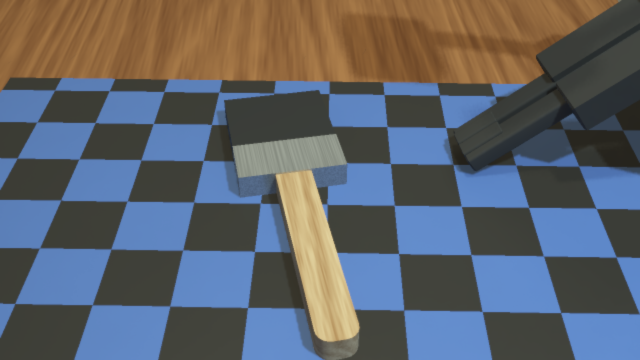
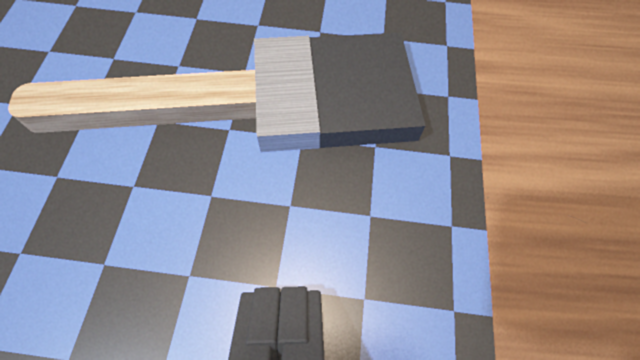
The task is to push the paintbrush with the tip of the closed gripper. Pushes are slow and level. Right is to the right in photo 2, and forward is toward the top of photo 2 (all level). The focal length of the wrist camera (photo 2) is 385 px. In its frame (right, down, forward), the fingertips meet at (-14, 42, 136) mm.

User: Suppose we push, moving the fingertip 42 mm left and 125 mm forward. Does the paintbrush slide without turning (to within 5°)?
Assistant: No.

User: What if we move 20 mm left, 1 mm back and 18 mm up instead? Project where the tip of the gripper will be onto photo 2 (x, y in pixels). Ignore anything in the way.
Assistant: (213, 293)
